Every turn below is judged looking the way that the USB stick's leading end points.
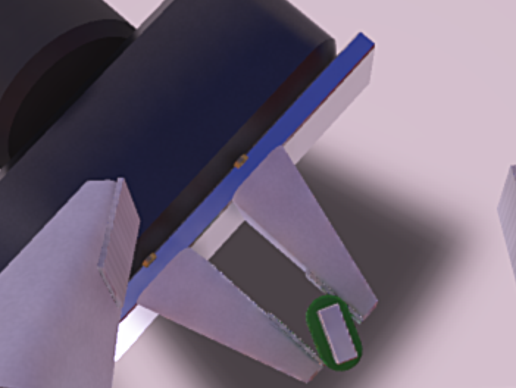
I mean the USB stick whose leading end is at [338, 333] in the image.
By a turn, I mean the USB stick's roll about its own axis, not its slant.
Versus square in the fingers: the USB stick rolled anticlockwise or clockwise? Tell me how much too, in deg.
anticlockwise, 27.9°
